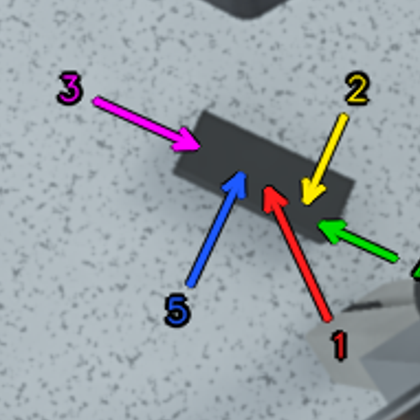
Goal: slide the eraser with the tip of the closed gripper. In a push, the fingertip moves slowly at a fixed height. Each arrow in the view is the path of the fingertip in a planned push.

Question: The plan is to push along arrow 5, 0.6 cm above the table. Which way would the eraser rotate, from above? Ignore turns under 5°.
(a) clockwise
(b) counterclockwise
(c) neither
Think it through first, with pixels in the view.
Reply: The push goes from (190, 284) to (240, 176).
In the view, it goes mostly up.
The center of mass is at (261, 177).
The push's line passes left of the center of mass.
Pushing up, left of the center of mass, turns it clockwise.
Answer: a
